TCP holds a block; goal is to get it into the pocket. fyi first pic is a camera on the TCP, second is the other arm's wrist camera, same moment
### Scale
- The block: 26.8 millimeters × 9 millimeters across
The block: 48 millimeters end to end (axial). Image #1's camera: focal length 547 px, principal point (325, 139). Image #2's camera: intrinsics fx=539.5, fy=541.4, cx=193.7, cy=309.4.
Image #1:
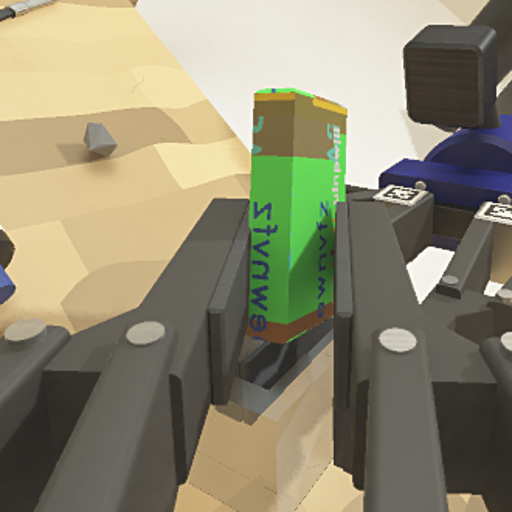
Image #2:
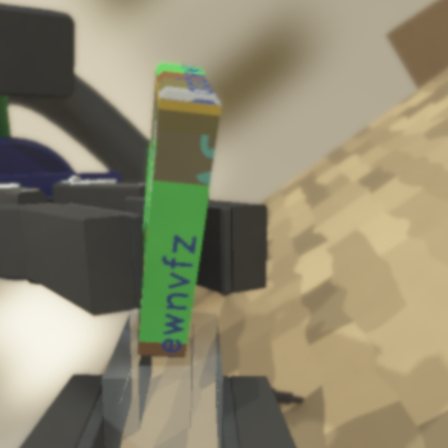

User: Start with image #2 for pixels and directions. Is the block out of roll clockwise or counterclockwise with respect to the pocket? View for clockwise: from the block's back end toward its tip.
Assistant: Counterclockwise
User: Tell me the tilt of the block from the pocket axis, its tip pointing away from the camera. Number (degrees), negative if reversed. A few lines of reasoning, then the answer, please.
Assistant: If it were straight, the block would be seen about 72° from end-on
It's seen about 56° from end-on
Its back end leans 72 - 56 = 16° toward the camera, so its tip points away from the camera
So: +16
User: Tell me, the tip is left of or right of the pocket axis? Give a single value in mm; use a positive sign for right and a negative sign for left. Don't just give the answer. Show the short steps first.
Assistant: Tip at (159, 320), pocket at (168, 340)
Gap along the axis ≈ 4.7 mm
Pushed straight in, it lands at (159, 341)
Its miss has a component of 9.1 px left
Scale that way ≈ 4.67 px/mm
Offset = 9.1 / 4.67 = 1.9 mm
So: -1.9
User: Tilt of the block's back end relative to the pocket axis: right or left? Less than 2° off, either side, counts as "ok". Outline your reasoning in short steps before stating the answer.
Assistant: Tip at (159, 320)
30 mm back along its center line: (174, 183)
If it were straight, that would be at (157, 173)
The difference has a component of 16.7 px right
At about 5.32 px/mm, that's 16.7 / 5.32 = 3.1 mm
Its back end leans asin(3.1 / 30) = 6° that way, so its tip points left
So: Right
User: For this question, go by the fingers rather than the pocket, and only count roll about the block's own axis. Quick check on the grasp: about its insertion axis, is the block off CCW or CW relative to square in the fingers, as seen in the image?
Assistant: CW
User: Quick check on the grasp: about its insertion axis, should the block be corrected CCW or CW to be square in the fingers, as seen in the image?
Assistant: CCW
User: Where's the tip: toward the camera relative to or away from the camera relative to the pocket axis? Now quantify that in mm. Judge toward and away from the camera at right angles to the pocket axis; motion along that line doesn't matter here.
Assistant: 0.5 mm toward
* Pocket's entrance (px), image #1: (288, 344)
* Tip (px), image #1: (297, 325)
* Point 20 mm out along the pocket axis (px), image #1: (287, 256)
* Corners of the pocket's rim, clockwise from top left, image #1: (226, 372), (303, 308), (341, 320), (268, 390)
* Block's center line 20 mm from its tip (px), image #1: (300, 229)
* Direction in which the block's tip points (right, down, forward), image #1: [-0.03, 1.00, -0.06]
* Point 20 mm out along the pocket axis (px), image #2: (167, 247)
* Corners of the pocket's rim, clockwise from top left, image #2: (151, 319), (193, 319), (190, 366), (137, 365)
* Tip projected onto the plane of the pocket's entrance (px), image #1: (297, 345)
